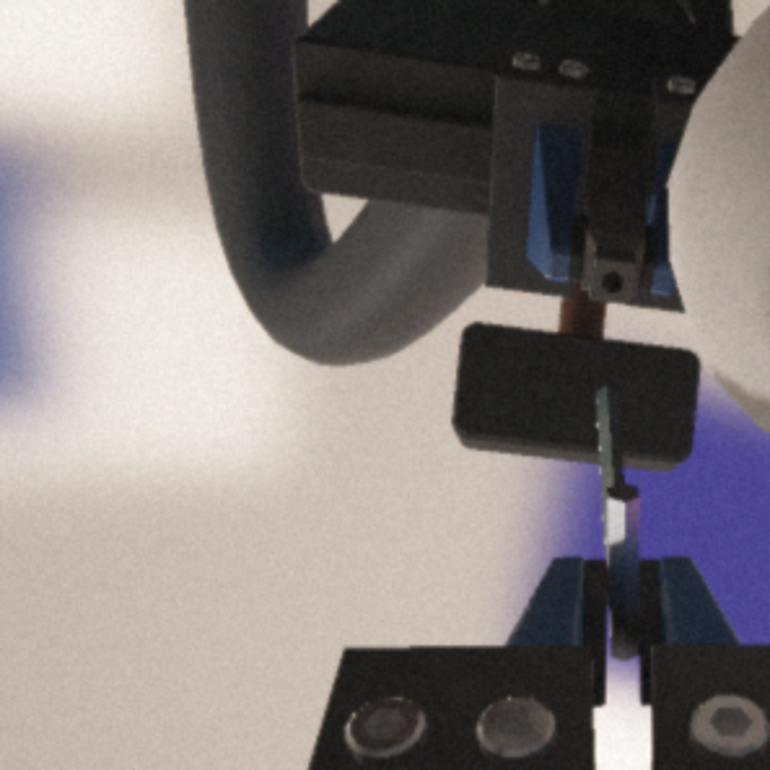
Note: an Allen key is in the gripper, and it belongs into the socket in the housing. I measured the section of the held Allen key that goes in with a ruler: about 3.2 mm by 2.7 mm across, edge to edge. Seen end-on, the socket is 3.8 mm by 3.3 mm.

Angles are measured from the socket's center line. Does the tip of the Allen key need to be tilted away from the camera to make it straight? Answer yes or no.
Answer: no
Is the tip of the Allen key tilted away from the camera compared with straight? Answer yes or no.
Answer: yes
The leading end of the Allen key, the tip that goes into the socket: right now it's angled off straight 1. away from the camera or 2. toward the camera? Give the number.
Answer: 1
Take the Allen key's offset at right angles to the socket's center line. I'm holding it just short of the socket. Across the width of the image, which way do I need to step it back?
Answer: To the right.
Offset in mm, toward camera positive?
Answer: -5.3 mm
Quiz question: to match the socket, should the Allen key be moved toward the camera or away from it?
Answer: Toward it
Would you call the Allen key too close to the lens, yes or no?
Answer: No
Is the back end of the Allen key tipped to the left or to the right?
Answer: right
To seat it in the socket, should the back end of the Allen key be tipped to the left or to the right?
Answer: left
